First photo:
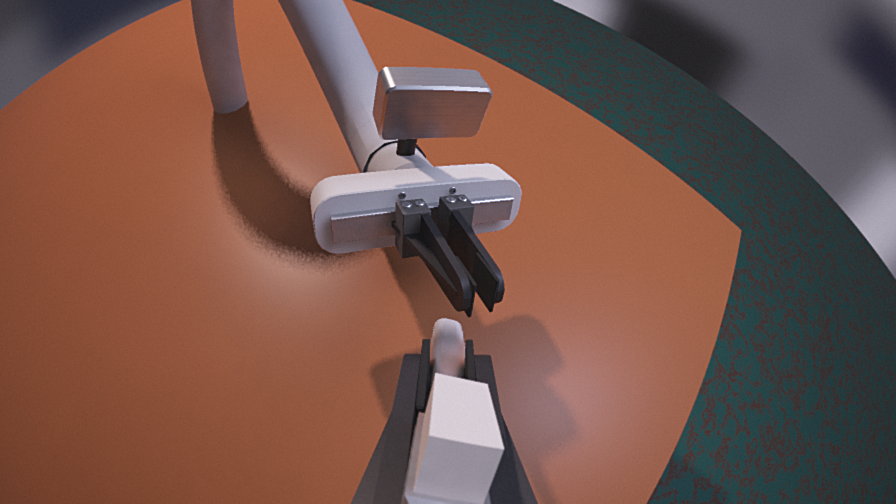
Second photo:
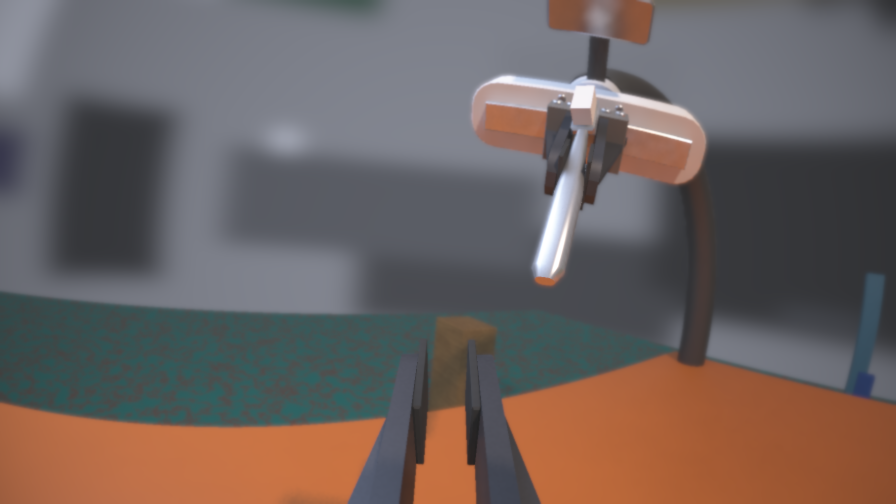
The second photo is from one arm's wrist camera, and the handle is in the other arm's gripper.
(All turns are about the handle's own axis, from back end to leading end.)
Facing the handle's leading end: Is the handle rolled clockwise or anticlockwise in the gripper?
Anticlockwise
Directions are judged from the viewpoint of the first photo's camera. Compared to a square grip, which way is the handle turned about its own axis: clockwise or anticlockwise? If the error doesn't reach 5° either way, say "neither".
Clockwise
